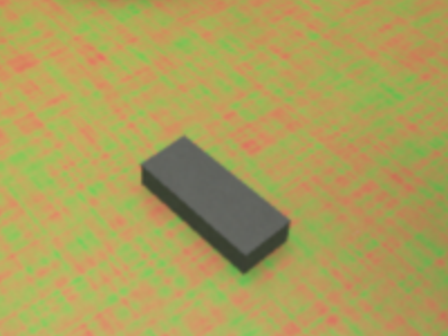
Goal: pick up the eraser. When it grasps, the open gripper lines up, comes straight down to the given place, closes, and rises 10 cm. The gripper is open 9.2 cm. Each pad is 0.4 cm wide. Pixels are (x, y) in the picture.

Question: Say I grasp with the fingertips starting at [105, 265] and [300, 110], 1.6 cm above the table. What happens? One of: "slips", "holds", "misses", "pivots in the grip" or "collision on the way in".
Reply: misses
